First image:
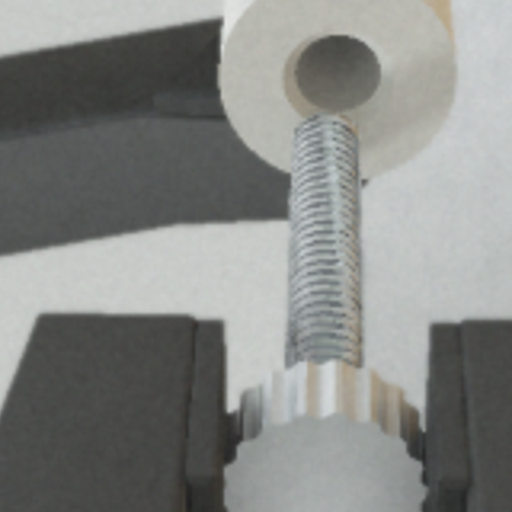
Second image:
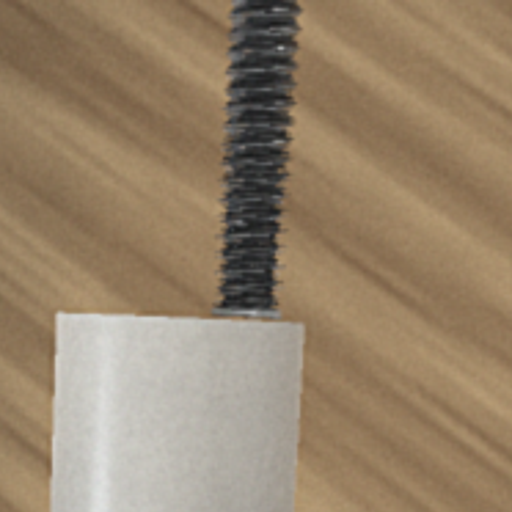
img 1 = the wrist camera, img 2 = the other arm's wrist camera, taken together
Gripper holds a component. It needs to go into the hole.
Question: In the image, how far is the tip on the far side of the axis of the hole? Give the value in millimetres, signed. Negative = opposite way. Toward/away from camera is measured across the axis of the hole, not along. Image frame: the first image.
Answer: +5
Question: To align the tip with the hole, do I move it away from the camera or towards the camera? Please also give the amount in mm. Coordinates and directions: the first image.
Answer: towards, 5 mm
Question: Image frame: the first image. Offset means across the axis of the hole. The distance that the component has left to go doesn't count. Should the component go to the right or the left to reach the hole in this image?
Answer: The right
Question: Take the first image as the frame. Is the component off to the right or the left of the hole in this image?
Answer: The left
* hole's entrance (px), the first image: [338, 79]
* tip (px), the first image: [326, 139]
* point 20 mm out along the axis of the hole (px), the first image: [338, 232]
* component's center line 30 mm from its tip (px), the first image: [324, 393]
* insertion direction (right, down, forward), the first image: [0.02, -0.61, 0.79]
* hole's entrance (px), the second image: [180, 318]
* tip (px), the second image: [246, 317]
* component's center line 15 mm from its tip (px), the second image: [260, 83]
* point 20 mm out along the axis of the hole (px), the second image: [194, 9]
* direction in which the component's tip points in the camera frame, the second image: [-0.05, 0.98, 0.18]
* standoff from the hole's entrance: 0 mm
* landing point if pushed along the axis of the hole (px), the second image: [246, 321]
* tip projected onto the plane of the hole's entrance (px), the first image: [326, 137]
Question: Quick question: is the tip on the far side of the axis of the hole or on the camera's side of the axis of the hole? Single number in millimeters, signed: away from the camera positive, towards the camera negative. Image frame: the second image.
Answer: -2
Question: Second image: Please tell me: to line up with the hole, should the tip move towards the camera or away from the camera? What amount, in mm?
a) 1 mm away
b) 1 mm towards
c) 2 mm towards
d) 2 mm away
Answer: d
